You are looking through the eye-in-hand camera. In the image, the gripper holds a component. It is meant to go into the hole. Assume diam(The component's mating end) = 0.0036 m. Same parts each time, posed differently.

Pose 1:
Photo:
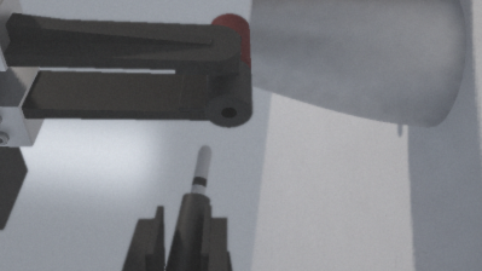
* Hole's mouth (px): x=229, y=112
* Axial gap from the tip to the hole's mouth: 7 mm

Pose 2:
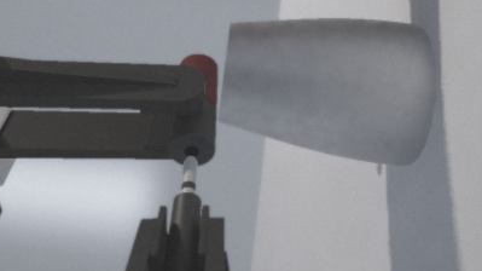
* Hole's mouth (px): x=191, y=151
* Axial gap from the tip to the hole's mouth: 2 mm

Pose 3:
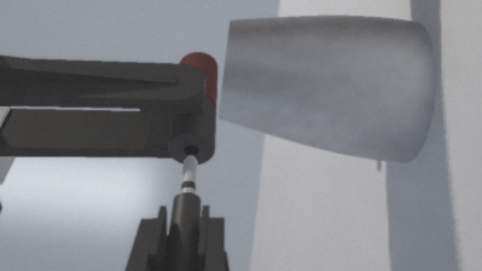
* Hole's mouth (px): x=191, y=150
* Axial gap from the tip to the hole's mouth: 2 mm

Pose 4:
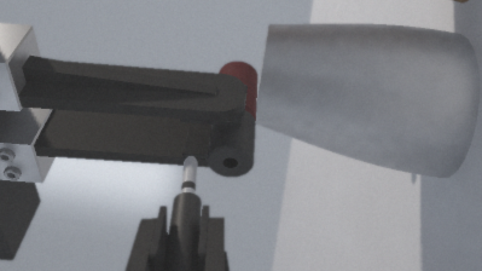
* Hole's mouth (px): x=230, y=163
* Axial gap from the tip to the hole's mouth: 1 mm

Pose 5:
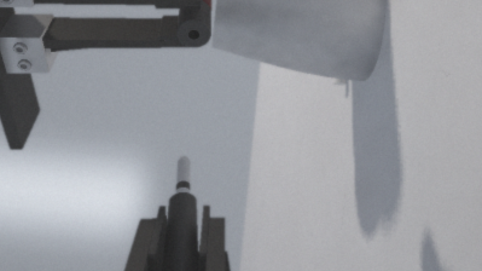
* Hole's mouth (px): x=193, y=34
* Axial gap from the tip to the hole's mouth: 60 mm

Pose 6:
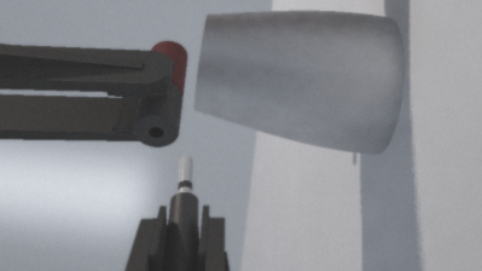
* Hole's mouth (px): x=156, y=132
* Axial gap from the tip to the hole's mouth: 9 mm

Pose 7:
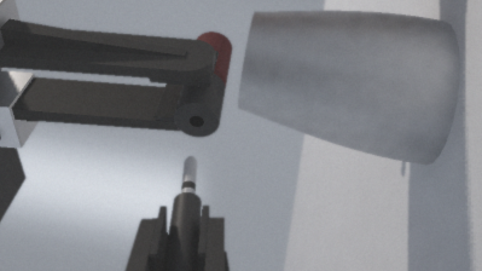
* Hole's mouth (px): x=196, y=121
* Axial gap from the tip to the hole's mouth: 9 mm

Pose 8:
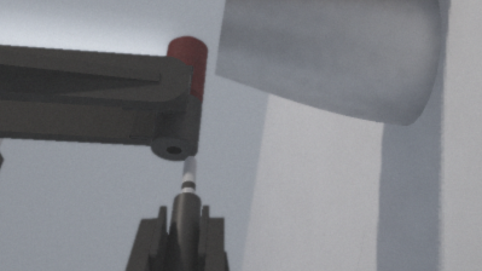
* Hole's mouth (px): x=174, y=150
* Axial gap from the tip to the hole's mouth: 2 mm
